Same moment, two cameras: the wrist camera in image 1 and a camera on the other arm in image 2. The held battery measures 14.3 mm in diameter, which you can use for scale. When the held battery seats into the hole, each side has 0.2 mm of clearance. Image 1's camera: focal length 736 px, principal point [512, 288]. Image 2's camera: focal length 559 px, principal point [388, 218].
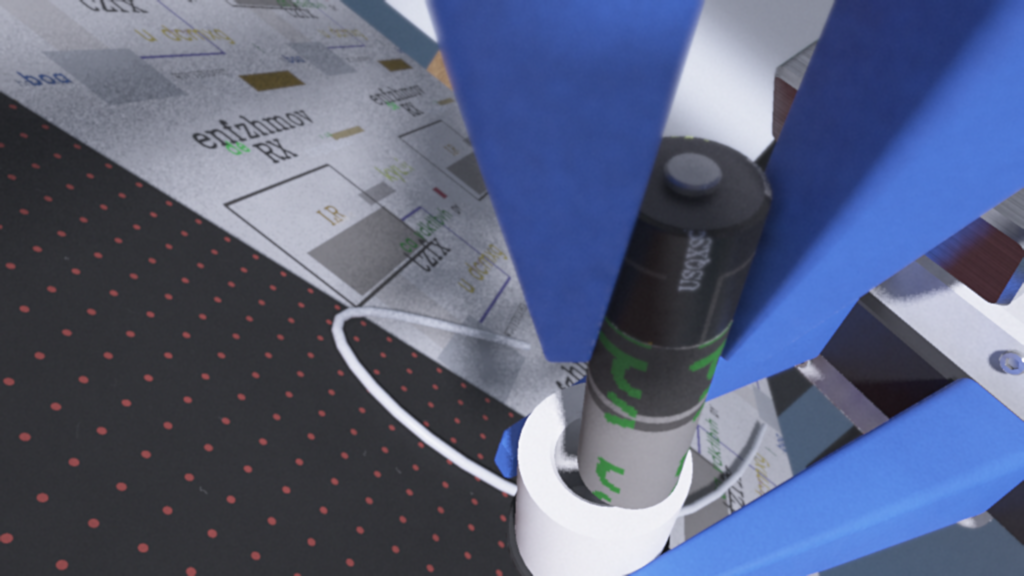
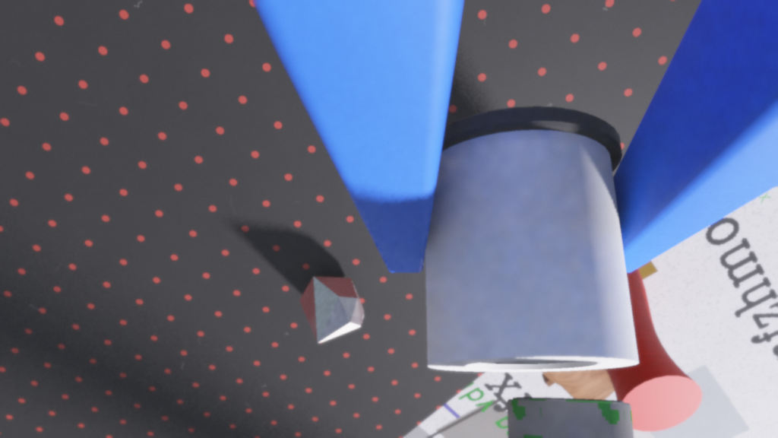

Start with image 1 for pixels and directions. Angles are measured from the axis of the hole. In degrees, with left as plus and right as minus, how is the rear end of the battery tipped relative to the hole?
+2°

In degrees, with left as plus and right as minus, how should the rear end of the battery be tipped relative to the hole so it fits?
-2°

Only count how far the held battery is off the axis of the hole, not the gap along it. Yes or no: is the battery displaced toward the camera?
Yes

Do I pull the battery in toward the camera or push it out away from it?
Push it out away from the camera, 2.4 mm.

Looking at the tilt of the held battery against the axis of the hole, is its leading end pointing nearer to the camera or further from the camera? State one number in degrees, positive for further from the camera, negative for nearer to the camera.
-1
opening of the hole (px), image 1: [604, 454]
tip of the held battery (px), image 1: [628, 462]
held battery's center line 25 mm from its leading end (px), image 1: [652, 352]
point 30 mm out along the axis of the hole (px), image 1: [633, 329]
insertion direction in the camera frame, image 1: [-0.01, 0.65, 0.76]
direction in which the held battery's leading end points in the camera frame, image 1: [0.01, 0.68, 0.74]
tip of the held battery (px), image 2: [566, 399]
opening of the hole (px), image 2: [528, 365]
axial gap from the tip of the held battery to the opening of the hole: 0.40 cm
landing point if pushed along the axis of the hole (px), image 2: [563, 365]
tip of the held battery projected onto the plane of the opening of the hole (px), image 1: [624, 476]

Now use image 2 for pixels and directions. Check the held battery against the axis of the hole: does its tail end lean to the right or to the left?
left

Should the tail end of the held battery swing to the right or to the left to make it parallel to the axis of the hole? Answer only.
right
